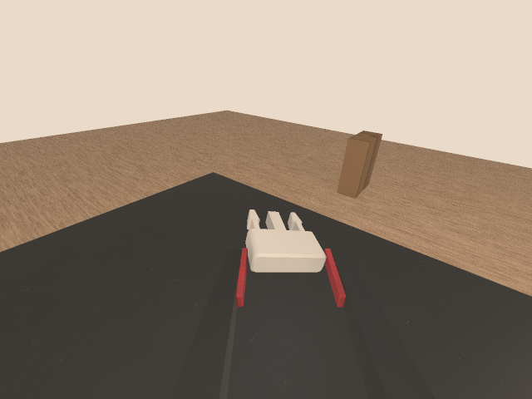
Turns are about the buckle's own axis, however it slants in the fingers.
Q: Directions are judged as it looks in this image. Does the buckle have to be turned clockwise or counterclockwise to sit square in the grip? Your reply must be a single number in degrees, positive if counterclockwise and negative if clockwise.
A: 12
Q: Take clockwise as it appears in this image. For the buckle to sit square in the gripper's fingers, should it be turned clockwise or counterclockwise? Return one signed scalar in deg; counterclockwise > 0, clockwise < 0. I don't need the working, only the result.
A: 12
